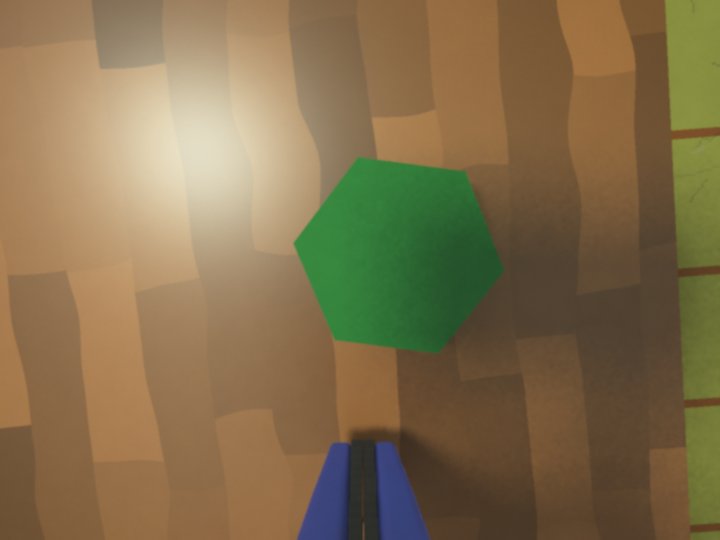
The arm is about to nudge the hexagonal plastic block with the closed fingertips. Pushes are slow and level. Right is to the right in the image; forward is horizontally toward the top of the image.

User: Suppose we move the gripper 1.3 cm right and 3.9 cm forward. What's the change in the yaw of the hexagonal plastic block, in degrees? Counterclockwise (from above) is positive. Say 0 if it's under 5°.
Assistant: 19

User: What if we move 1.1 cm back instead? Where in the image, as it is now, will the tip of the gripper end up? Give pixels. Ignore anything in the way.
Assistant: (362, 527)

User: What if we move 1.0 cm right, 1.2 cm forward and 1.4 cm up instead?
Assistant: (417, 448)

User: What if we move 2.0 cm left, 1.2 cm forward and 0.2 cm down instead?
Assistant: (266, 417)
